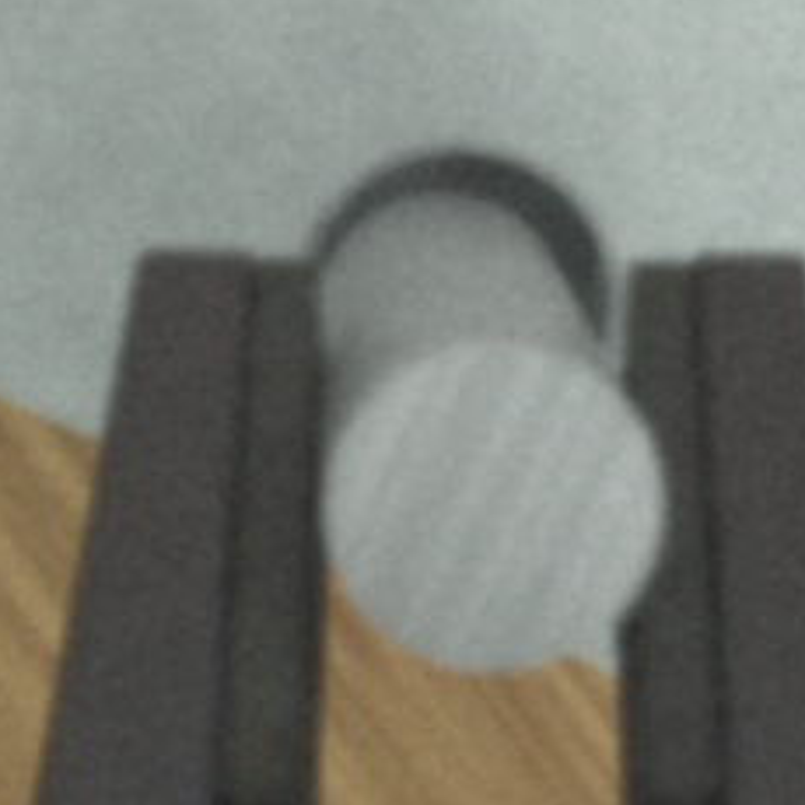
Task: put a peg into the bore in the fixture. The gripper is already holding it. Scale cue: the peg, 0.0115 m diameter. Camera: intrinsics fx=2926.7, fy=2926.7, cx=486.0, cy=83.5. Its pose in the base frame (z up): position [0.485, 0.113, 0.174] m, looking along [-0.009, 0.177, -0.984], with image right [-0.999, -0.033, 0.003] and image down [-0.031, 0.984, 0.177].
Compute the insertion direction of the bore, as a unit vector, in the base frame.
[0.00, 0.00, -1.00]

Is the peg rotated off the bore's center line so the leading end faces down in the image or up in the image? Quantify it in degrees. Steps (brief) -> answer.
Leading end at (441, 317)
30 mm back along its center line: (484, 474)
If it were straight, that would be at (430, 531)
The difference has a component of 55.6 px up in the image
At about 26.84 px/mm, that's 55.6 / 26.84 = 2.1 mm
Its tail end leans asin(2.1 / 30) = 4° that way, so its leading end points down in the image
Final answer: down, 4 degrees

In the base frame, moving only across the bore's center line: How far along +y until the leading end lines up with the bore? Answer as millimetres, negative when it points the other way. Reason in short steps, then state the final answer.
Move right ≈ 0.8 mm, along [-1.00, -0.03, 0.00]
Move down in the image ≈ -0.5 mm, along [-0.03, 1.00, 0.00]
y: 0.8 × -0.03 + -0.5 × 1.0 = -0.5 mm
Final answer: -0.5

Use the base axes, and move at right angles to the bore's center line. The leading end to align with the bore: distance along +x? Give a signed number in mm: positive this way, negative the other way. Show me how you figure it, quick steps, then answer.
Move right ≈ 0.8 mm, along [-1.00, -0.03, 0.00]
Move down in the image ≈ -0.5 mm, along [-0.03, 1.00, 0.00]
x: 0.8 × -1.0 + -0.5 × -0.03 = -0.8 mm
Final answer: -0.8

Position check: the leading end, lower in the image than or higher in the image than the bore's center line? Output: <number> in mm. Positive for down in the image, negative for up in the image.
0.5

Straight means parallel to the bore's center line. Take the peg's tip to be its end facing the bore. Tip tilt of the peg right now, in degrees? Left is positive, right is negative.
+4°

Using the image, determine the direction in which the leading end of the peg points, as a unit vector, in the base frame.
[0.06, 0.07, -1.00]

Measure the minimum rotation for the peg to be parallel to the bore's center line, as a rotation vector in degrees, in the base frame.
[-4, 4, 0]

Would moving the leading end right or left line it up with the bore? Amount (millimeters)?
right, 0.8 mm

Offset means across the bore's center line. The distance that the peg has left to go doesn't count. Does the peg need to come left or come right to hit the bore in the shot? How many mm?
Right, 0.8 mm

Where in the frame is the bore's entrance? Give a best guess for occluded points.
(459, 303)

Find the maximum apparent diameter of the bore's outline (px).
301 px

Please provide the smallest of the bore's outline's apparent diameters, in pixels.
290 px

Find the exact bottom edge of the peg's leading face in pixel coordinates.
(441, 439)

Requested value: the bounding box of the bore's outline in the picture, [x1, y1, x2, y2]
[308, 155, 609, 447]

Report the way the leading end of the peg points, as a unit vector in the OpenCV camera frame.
[-0.07, -0.11, 0.99]

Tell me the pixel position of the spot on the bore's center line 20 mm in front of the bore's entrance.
(456, 430)

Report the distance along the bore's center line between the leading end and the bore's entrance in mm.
Unclear from nearly end-on: roughly 0 to 12 mm. A look from the side would settle it.

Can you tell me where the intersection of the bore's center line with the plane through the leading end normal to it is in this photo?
(459, 306)
